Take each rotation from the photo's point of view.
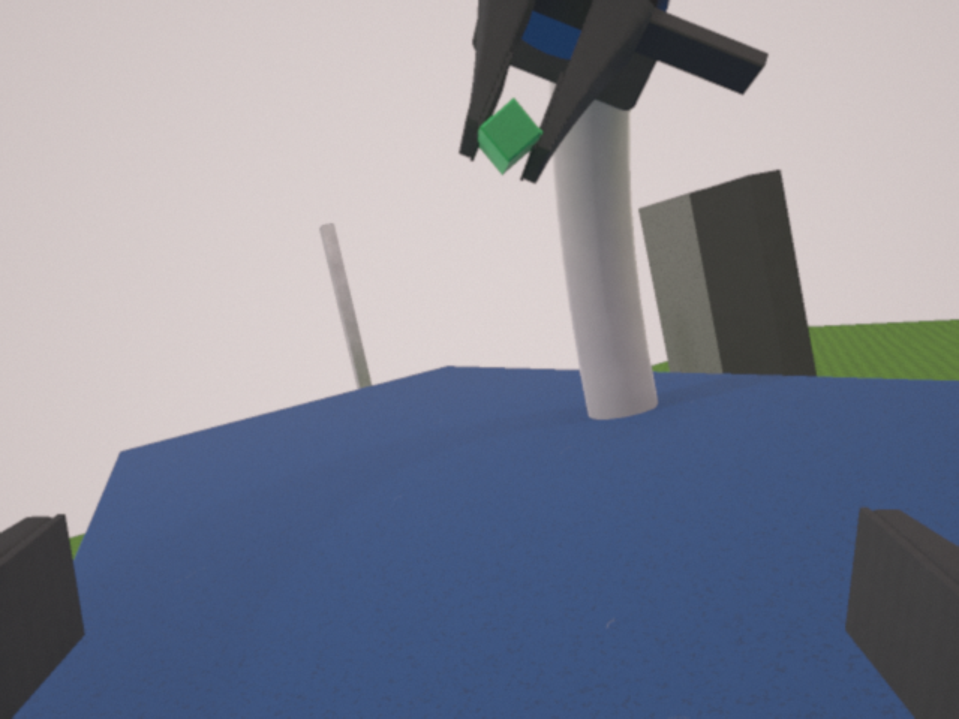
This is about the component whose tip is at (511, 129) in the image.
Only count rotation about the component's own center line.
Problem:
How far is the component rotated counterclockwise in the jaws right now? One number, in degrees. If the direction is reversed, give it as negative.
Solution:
-28
